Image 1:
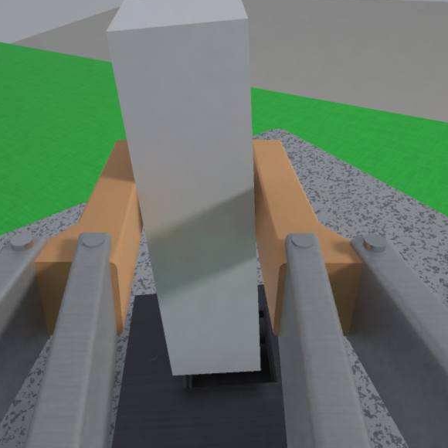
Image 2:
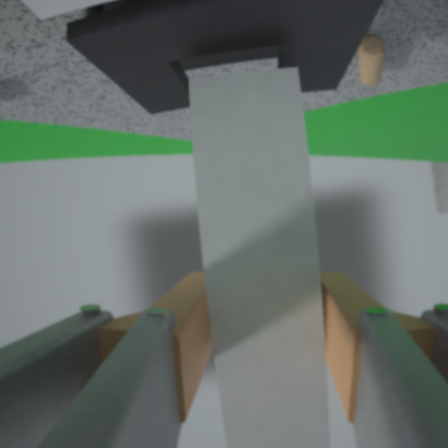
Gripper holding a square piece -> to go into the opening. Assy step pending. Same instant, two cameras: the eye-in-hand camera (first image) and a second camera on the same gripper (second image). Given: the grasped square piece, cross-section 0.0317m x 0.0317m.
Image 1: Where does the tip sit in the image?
[214, 335]

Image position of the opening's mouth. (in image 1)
[227, 344]

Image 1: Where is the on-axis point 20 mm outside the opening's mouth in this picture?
[222, 309]

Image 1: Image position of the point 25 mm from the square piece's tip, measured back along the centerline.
[209, 290]

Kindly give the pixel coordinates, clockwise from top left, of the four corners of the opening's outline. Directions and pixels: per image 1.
[186, 315], [263, 308], [274, 379], [185, 386]

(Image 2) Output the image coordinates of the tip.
[246, 90]

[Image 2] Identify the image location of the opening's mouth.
[231, 73]

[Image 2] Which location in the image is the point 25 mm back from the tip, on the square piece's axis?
[253, 164]

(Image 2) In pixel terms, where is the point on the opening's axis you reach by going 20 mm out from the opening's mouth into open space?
[238, 129]

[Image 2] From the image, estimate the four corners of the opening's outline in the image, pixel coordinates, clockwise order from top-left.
[171, 62], [281, 46], [278, 83], [192, 95]

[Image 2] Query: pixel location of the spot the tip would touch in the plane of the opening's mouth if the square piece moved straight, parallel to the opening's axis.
[243, 70]

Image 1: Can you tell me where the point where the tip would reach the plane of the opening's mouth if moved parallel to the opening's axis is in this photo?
[216, 347]

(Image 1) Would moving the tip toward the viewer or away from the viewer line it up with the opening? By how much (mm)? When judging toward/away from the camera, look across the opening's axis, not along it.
0.7 mm away

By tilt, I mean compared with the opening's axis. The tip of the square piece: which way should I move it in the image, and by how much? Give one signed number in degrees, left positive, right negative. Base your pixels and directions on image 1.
-2°

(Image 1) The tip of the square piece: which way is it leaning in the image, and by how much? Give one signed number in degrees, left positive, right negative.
2°

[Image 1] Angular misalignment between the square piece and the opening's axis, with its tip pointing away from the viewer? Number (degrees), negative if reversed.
1

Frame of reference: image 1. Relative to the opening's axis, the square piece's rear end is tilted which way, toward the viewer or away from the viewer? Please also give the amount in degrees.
1° toward

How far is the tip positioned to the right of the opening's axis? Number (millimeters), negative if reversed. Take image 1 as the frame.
-4.2

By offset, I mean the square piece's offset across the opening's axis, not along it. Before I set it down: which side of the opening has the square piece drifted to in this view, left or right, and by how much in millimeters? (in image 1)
Left, 4.2 millimeters

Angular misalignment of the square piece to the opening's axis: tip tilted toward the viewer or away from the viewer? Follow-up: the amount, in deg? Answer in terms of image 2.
1° away

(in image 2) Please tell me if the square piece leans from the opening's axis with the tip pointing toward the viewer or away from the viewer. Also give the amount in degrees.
1° away

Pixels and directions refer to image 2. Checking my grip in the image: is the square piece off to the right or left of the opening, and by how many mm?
Right, 4.1 mm

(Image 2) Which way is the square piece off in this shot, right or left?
It's off to the right.
